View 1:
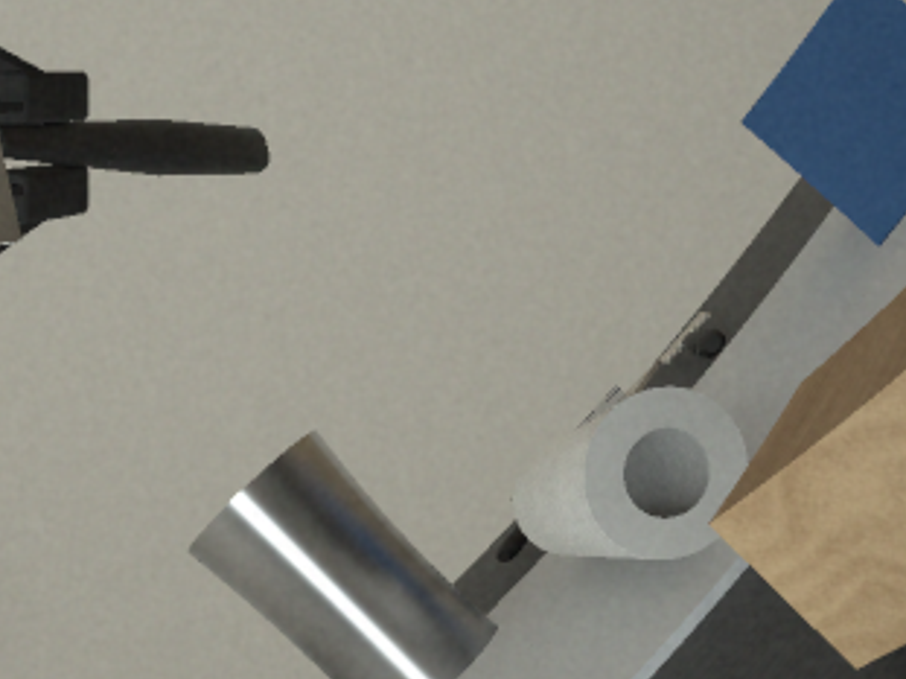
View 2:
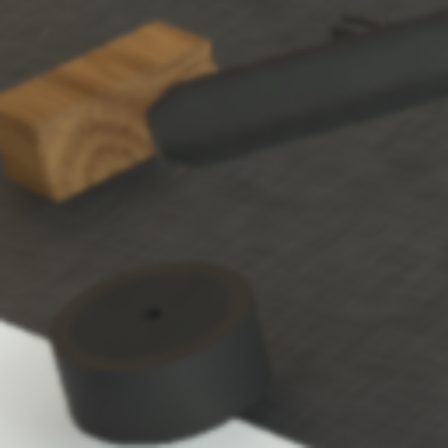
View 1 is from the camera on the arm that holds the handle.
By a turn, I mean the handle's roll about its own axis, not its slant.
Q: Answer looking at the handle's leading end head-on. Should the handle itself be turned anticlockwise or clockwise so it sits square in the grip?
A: anticlockwise
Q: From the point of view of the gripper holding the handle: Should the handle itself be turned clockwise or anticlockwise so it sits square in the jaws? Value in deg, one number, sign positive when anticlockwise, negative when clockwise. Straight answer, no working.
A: -16
